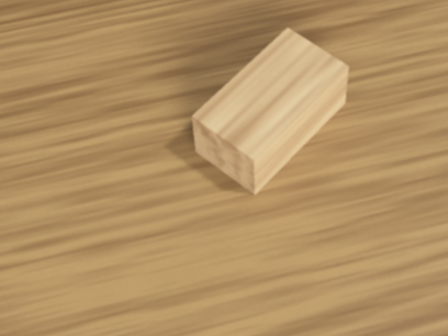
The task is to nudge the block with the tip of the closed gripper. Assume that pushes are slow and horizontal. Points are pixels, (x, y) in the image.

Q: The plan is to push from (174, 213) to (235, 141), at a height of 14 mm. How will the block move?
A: It slides along with almost no turn.
